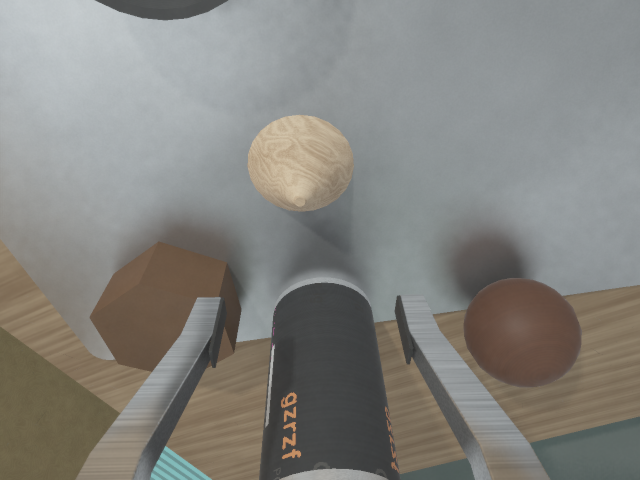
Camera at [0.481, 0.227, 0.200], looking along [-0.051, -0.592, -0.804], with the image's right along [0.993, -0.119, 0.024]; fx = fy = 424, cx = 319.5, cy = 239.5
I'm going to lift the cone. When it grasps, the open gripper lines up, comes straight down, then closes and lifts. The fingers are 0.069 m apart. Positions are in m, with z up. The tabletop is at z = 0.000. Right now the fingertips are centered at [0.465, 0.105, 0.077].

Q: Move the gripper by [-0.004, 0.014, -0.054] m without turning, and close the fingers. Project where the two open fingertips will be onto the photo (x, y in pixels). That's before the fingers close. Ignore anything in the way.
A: [228, 206] and [369, 205]

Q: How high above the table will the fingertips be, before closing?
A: 0.023 m

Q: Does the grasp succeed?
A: No
